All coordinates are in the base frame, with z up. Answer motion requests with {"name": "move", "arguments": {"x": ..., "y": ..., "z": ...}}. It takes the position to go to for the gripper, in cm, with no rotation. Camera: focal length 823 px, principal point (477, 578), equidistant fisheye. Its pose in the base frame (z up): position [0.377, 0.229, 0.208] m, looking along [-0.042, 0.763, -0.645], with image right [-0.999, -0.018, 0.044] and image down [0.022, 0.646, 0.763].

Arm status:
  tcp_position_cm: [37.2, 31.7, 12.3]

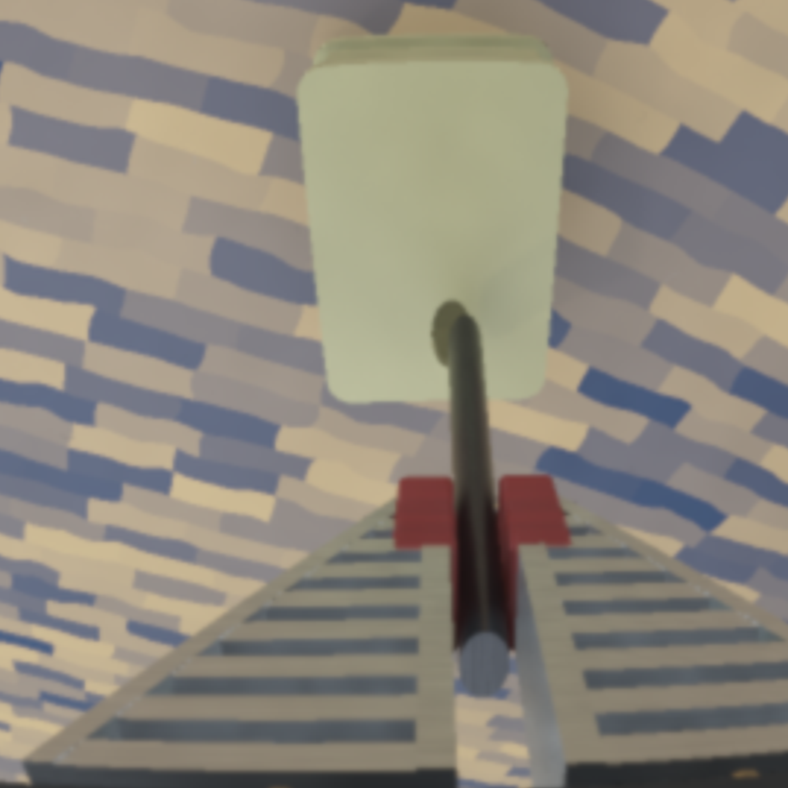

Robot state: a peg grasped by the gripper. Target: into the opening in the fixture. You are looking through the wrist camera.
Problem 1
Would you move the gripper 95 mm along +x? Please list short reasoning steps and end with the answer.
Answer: Now at [37.2, 31.7, 12.3]
Move by [9.5, 0.0, 0.0]
x: 37.2 + 9.5 = 46.7
y: 31.7 + 0.0 = 31.7
z: 12.3 + 0.0 = 12.3
Answer: {"name": "move", "arguments": {"x": 46.7, "y": 31.7, "z": 12.3}}
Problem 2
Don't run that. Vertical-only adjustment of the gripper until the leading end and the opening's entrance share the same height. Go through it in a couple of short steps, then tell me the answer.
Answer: Now at [37.2, 31.7, 12.3]
Move by [0.0, 0.0, -0.7]
x: 37.2 + 0.0 = 37.2
y: 31.7 + 0.0 = 31.7
z: 12.3 - 0.7 = 11.6
Answer: {"name": "move", "arguments": {"x": 37.2, "y": 31.7, "z": 11.6}}
